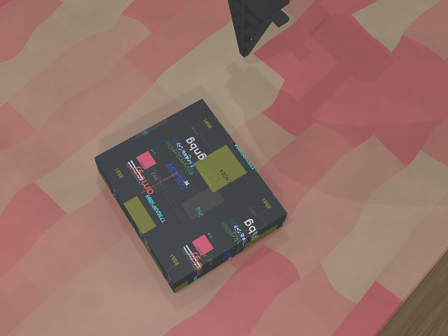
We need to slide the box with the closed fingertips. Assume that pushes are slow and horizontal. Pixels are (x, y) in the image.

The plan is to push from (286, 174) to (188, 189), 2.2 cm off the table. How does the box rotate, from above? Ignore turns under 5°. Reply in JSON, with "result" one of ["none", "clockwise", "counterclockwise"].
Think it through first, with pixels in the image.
In the image, it goes mostly left.
The center of mass is at (189, 191).
The push's line passes through the center of mass.
Pushing left, through the center of mass, slides it with almost no turn.
Answer: {"result": "none"}
